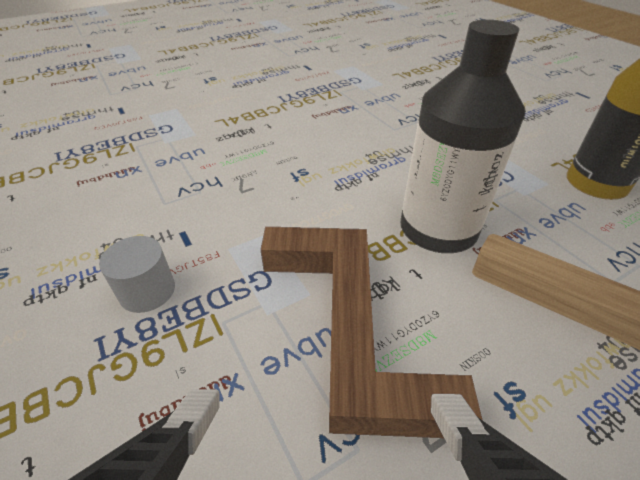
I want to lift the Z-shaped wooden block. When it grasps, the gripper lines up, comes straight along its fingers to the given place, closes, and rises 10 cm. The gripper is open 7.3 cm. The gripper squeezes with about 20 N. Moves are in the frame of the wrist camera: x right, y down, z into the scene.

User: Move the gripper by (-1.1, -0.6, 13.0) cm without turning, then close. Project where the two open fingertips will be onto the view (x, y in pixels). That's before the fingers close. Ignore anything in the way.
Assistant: (251, 313) and (360, 315)

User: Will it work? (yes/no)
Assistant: no
